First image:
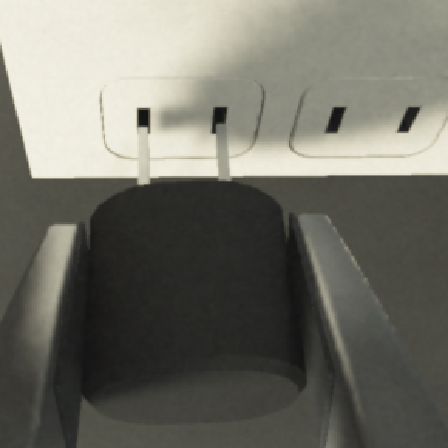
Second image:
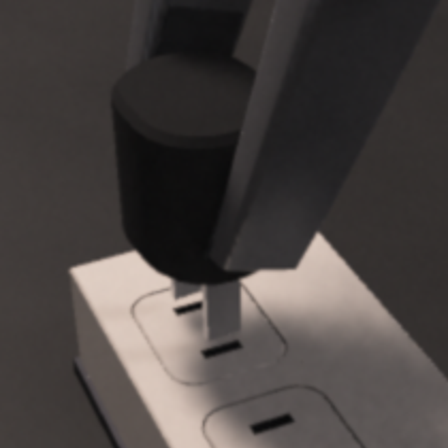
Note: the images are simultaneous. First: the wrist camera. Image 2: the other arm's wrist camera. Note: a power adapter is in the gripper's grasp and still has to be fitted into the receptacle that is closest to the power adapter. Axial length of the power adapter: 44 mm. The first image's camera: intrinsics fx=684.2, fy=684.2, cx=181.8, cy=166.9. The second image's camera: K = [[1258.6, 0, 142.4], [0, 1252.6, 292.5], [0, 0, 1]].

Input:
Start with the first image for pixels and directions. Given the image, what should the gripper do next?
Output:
Twist the power adapter 4° clockwise, as seen from its rear end. Then guide it straight in.
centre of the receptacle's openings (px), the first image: (181, 121)
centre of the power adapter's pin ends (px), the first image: (182, 136)
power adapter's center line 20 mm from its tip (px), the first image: (187, 240)
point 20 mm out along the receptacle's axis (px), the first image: (186, 222)
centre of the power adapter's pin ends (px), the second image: (205, 313)
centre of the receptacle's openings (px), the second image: (207, 327)
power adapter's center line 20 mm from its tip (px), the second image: (201, 218)
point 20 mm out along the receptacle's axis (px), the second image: (203, 234)
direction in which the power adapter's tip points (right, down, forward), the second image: [0.06, 0.79, 0.62]
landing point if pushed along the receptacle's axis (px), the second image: (206, 327)
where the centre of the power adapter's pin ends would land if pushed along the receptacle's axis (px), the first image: (181, 121)
